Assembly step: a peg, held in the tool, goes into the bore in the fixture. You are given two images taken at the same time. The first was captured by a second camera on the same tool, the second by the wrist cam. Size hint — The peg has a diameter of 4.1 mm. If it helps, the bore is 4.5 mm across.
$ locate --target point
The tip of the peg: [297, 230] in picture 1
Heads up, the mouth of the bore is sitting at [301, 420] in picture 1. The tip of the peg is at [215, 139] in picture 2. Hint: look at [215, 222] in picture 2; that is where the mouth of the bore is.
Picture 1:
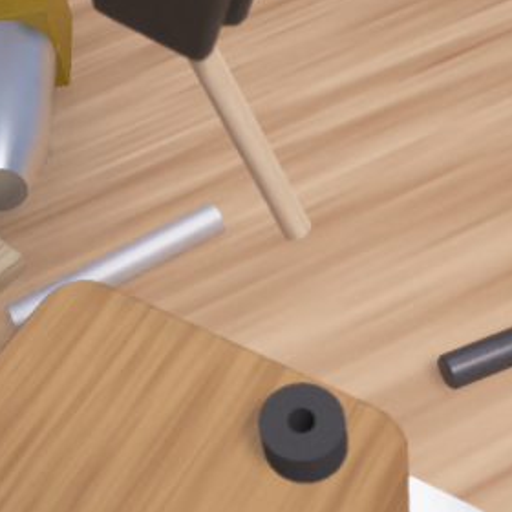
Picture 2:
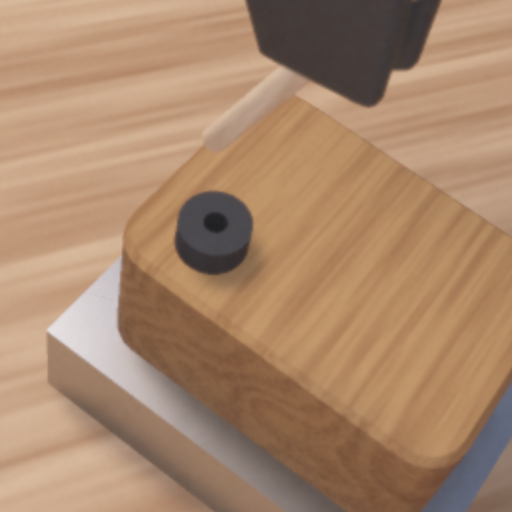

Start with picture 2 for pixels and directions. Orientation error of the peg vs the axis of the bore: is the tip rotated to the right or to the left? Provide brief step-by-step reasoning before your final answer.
Tip at [215, 139]
20 mm back along its center line: [271, 93]
If it were straight, that would be at [230, 52]
The difference has a component of 47.4 px to the right
At about 7.41 px/mm, that's 47.4 / 7.41 = 6.4 mm
Its upper end leans asin(6.4 / 20) = 19° that way, so its tip points to the left
Final answer: Left

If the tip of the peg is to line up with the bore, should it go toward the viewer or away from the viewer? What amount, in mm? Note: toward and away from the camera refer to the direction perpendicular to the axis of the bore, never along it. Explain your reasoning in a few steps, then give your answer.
Picture 2: tip at [215, 139], bore at [215, 222]
Picture 1: tip at [297, 230], bore at [301, 420]
Let g be the gap along the axis, d the offset away from picture 2's camera, and s the offset to the right in picture 2
s ≈ -2.7 mm
In picture 2 it looks 12.2 mm out along the axis: 0.54 g + 0.84 d + 0.01 s = 12.2
In picture 1 it looks 25.1 mm out along the axis: 0.51 g - 0.85 d + 0.12 s = 25.1
Solving: g = 35.8 mm, d = -8.4 mm
Final answer: Away, 8.4 mm

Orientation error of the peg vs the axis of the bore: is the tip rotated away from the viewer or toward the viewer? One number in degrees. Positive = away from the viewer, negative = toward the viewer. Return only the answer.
13
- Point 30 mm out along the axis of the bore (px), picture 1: [282, 304]
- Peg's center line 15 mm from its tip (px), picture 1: [252, 146]
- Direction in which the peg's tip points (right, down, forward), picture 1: [0.45, 0.80, 0.39]
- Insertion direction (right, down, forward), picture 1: [0.17, 0.74, 0.66]
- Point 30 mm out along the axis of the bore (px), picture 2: [235, 122]
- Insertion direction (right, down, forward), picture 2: [-0.20, 0.59, 0.78]
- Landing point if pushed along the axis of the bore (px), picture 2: [193, 259]
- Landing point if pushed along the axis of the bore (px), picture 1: [317, 373]

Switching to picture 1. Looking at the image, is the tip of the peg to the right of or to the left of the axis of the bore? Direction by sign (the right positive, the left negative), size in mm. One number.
3.6

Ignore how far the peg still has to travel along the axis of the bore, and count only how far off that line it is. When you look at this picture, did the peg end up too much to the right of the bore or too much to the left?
right
